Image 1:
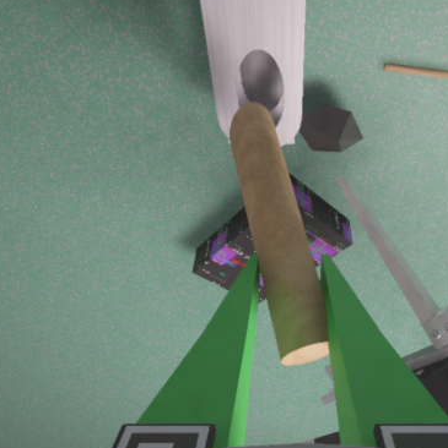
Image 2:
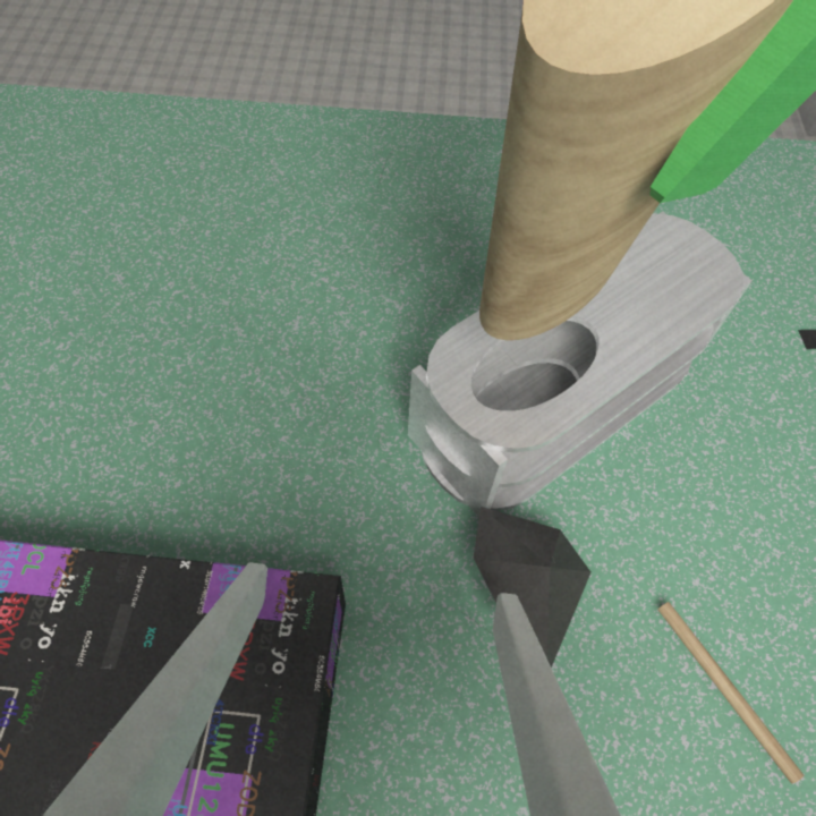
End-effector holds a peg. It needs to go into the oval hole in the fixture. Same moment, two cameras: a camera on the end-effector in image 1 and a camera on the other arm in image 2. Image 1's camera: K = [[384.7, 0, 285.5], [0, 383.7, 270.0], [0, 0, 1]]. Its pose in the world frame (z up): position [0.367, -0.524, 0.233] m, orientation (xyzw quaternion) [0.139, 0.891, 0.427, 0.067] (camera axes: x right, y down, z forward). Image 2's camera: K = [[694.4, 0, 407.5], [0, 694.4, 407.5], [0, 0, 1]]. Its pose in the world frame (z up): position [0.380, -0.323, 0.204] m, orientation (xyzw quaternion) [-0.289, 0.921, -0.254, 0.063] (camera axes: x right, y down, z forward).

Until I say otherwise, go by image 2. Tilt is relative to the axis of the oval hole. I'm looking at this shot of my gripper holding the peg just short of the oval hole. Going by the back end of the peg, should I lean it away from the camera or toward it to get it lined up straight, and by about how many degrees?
Away from the camera, 22°

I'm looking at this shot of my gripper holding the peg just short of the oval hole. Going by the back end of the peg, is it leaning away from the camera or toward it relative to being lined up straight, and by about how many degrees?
Toward the camera, 22°

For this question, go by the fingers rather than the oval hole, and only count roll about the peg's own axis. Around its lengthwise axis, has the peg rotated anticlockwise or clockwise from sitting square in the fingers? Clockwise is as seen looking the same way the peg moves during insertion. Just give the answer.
Clockwise

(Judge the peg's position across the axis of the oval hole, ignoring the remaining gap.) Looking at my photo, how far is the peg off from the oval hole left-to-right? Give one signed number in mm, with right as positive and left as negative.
-3.1 mm

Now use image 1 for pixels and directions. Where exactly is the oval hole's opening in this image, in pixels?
(260, 95)

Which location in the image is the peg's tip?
(252, 136)

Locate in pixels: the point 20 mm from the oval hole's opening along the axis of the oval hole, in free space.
(258, 116)

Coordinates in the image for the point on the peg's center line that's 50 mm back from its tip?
(277, 233)

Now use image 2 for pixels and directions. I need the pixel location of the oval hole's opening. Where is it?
(536, 360)

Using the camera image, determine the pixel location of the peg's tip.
(550, 279)

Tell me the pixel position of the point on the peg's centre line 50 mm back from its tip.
(592, 179)

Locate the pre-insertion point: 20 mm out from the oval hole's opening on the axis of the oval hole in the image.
(551, 316)

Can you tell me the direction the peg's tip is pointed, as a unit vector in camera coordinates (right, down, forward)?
[0.06, 0.16, 0.99]

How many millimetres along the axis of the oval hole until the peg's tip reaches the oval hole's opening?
33.4 mm

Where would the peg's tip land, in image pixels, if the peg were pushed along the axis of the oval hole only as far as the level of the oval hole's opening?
(525, 358)

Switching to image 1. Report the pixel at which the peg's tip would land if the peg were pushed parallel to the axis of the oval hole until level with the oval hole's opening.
(256, 99)
